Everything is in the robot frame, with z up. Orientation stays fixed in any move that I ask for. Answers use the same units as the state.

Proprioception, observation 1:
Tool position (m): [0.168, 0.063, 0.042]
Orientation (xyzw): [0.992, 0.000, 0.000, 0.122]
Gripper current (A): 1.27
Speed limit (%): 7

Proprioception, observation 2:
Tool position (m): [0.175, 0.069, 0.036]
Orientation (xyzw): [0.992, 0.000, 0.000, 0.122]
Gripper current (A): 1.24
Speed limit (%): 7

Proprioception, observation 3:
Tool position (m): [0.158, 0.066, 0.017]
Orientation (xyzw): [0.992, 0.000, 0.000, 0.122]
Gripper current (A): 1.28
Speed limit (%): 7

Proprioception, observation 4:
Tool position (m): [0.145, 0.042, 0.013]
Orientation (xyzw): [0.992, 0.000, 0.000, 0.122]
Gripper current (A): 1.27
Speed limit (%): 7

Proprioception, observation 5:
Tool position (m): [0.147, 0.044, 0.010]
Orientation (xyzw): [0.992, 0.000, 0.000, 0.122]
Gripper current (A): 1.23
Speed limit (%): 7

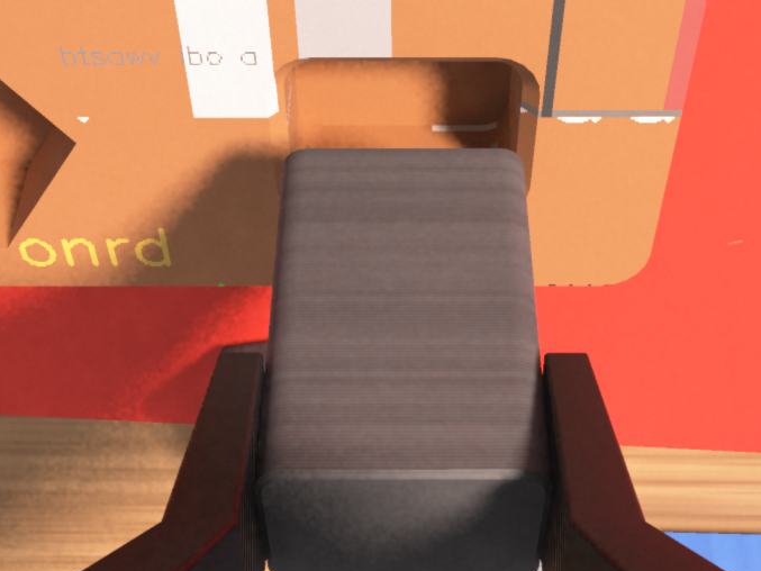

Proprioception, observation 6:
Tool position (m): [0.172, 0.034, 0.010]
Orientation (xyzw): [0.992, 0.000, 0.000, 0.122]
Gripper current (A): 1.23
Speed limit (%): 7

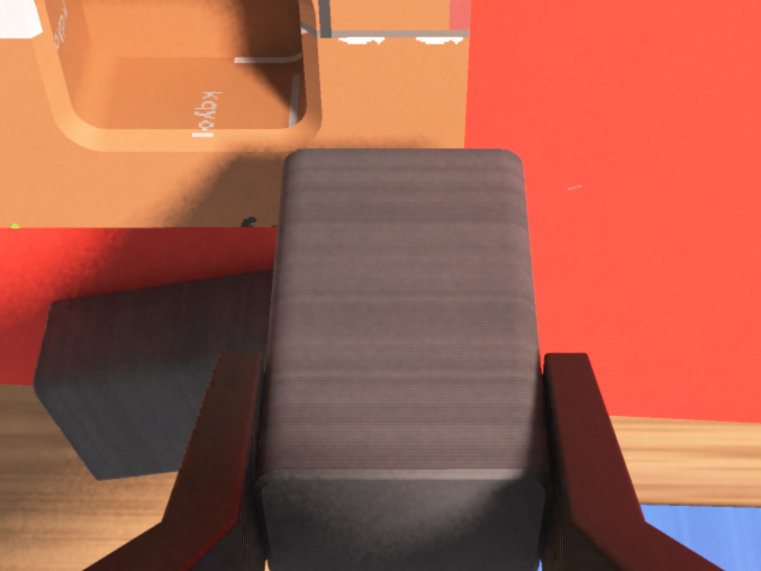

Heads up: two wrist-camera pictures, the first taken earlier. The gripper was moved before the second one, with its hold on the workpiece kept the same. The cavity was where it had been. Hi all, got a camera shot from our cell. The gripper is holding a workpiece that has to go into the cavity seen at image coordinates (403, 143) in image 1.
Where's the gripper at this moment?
[0.172, 0.034, 0.010]
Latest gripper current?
1.23 A
